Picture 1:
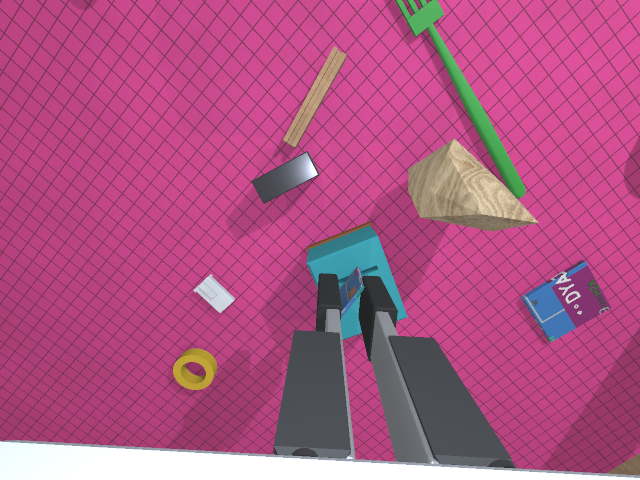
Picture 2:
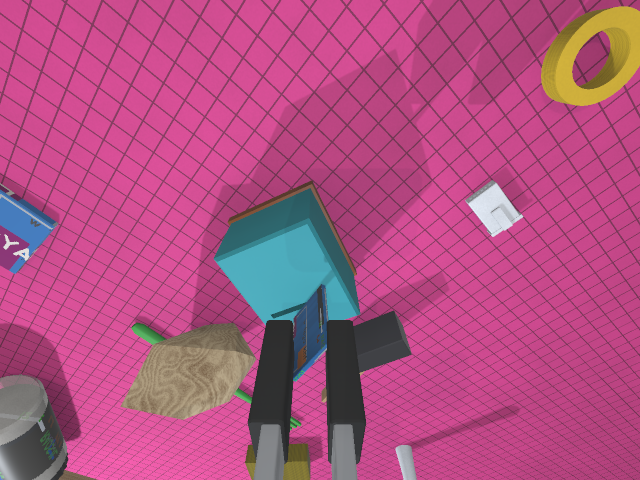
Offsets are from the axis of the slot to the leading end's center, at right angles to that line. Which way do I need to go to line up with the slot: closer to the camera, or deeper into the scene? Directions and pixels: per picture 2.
Deeper into the scene.
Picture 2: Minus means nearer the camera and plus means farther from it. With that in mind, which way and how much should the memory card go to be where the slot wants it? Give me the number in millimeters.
+5.4 mm
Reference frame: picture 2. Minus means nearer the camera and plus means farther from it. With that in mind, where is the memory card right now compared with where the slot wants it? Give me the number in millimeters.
-5.4 mm
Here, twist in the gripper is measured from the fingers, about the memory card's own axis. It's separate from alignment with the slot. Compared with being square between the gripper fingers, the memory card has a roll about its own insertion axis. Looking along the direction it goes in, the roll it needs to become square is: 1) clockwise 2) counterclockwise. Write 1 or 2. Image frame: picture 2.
2
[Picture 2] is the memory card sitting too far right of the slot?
yes
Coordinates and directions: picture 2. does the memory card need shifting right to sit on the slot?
no
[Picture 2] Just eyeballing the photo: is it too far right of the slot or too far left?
It's too far right.
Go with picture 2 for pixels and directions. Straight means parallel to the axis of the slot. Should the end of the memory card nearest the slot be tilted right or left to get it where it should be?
right
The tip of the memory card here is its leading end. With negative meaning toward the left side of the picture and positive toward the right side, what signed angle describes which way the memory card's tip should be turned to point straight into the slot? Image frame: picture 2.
+2°
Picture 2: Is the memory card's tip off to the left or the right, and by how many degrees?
The left, 2°
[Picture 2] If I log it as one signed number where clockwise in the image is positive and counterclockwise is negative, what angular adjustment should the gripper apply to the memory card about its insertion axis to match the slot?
33°
